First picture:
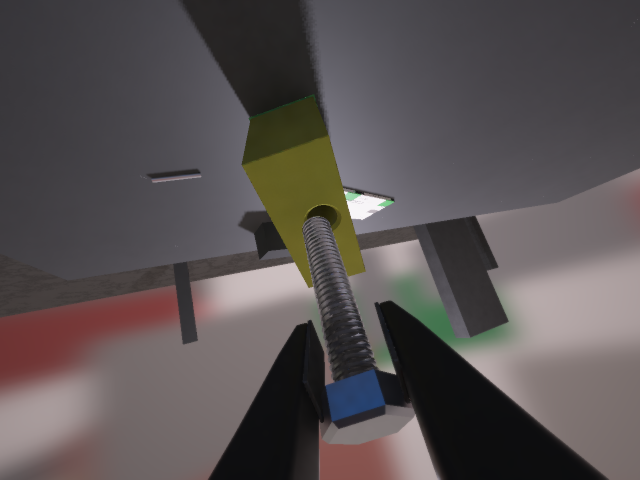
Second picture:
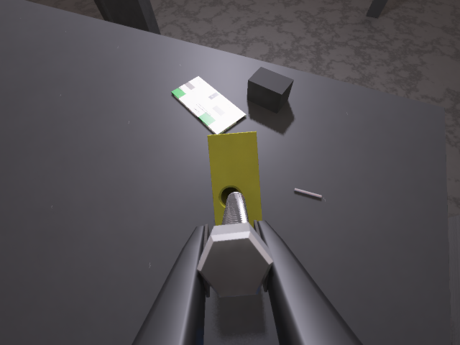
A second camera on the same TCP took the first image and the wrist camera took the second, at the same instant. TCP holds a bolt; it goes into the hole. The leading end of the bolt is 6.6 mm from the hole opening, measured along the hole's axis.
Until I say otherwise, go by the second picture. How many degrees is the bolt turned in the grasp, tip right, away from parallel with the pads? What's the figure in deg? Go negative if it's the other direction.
4
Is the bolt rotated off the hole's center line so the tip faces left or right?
Right
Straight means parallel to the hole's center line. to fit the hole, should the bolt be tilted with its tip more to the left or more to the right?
left
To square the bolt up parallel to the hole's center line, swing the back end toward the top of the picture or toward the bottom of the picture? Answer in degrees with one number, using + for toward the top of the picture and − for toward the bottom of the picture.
1
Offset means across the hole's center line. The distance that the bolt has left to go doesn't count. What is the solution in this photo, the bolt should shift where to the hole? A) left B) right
A
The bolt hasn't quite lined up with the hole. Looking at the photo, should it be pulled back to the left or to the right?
It should be pulled back to the left.
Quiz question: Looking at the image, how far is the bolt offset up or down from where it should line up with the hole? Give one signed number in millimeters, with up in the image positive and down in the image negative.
-1.4 mm
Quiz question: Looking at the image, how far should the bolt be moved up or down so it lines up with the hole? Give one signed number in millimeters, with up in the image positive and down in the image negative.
+1.4 mm
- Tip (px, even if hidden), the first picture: (316, 227)
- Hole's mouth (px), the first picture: (322, 219)
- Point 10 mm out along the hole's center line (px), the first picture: (325, 231)
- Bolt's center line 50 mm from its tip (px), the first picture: (335, 301)
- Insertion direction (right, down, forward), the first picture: [-0.13, -0.66, 0.74]
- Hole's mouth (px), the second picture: (230, 197)
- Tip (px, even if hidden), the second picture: (236, 200)
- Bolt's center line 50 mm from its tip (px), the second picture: (235, 222)
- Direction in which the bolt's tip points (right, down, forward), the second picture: [0.04, -0.11, 0.99]
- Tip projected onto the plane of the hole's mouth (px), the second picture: (235, 198)
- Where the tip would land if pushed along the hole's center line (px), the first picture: (314, 219)
